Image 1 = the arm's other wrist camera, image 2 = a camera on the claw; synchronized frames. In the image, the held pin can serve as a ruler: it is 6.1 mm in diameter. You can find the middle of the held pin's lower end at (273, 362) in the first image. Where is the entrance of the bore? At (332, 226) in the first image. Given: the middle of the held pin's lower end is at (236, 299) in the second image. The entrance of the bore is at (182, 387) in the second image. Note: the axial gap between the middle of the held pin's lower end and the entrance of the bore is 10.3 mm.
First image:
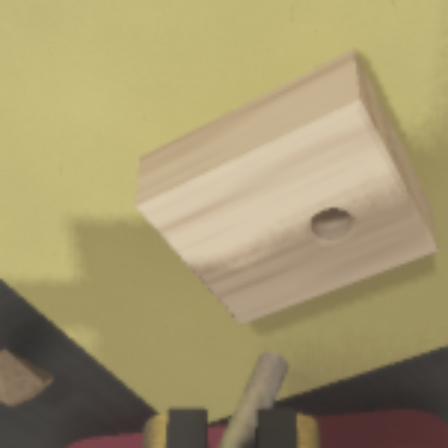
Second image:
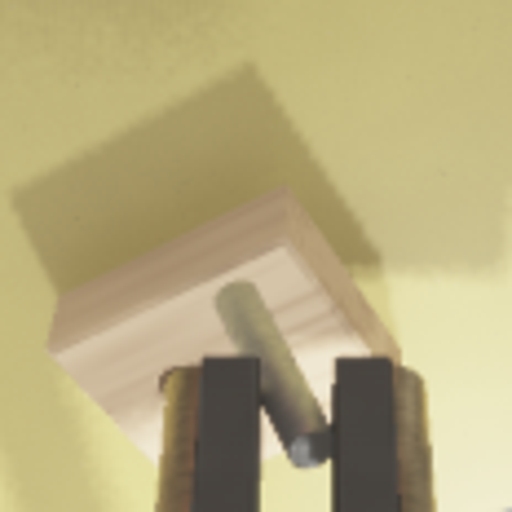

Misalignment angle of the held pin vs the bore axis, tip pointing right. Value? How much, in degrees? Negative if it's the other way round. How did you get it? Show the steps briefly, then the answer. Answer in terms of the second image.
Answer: Tip at (236, 299)
20 mm back along its center line: (288, 400)
If it were straight, that would be at (229, 406)
The difference has a component of 58.2 px right
At about 8.54 px/mm, that's 58.2 / 8.54 = 6.8 mm
Its back end leans asin(6.8 / 20) = 20° that way, so its tip points left
Answer: -20
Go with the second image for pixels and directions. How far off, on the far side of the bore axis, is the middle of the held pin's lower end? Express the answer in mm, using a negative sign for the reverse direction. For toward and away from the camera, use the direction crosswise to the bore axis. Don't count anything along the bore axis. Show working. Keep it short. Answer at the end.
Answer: The second image: tip at (236, 299), bore at (182, 387)
The first image: tip at (273, 362), bore at (332, 226)
Let g be the gap along the axis, d the offset away from the second image's camera, and s the offset to the right in the second image
s ≈ 6.4 mm
In the second image it looks -11.9 mm out along the axis: 0.68 g + 0.74 d - 0.02 s = -11.9
In the first image it looks 23.6 mm out along the axis: 0.69 g - 0.69 d - 0.2 s = 23.6
Solving: g = 10.5 mm, d = -25.6 mm
Answer: -25.6
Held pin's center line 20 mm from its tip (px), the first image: (237, 446)
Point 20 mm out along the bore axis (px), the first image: (339, 317)
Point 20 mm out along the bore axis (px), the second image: (171, 485)
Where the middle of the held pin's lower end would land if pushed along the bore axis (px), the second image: (239, 252)
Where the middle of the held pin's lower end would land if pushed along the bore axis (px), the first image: (272, 320)
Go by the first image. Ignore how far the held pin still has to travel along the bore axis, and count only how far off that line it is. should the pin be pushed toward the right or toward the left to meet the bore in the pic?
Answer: toward the right
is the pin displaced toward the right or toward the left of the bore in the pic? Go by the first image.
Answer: toward the left
